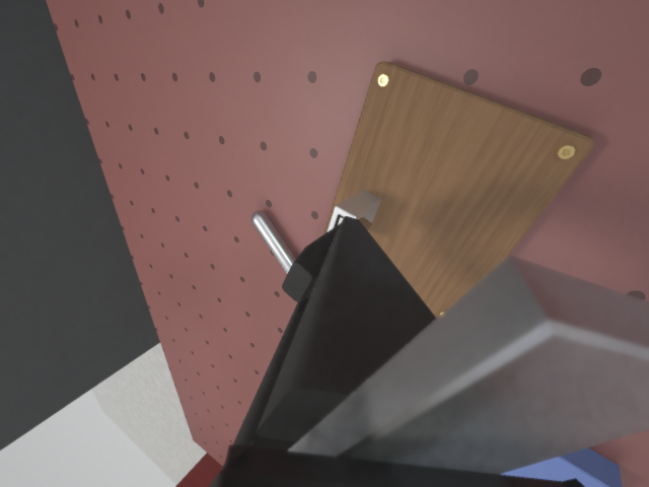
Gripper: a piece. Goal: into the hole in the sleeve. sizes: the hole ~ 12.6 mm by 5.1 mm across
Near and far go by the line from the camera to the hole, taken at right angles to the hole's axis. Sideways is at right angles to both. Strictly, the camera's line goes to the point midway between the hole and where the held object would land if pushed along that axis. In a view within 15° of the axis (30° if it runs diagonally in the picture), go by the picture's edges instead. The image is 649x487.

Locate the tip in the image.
[360, 231]
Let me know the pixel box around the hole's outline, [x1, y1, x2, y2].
[330, 213, 348, 244]
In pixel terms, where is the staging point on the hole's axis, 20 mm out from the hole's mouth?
[310, 250]
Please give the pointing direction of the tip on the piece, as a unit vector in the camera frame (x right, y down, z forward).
[0.54, -0.39, 0.74]
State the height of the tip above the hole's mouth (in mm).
4.6
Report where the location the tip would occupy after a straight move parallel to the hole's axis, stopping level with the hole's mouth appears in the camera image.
[365, 227]
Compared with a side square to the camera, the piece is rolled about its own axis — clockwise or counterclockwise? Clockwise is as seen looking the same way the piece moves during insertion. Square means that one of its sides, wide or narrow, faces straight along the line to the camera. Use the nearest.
Counterclockwise
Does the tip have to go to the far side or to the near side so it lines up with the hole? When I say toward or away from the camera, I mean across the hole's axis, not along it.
Far side
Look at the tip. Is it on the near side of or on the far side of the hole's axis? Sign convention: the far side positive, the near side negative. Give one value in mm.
-11.0
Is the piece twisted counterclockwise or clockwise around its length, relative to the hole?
Clockwise
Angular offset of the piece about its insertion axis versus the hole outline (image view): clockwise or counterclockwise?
clockwise
